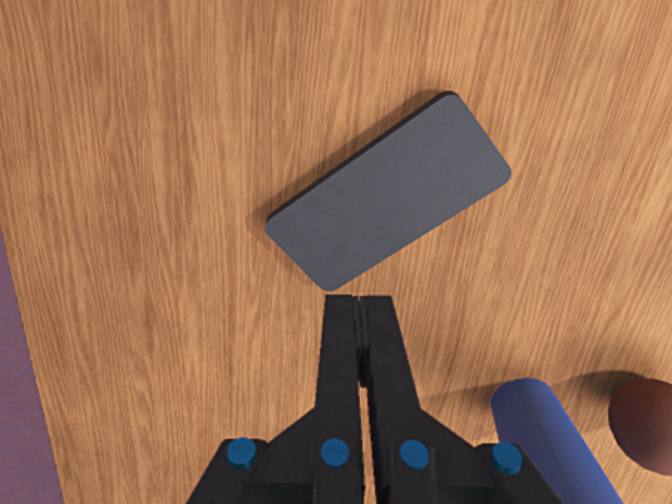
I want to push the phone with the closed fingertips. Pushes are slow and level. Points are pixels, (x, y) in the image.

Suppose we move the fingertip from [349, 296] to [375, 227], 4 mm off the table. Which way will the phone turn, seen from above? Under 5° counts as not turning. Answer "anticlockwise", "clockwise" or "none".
clockwise
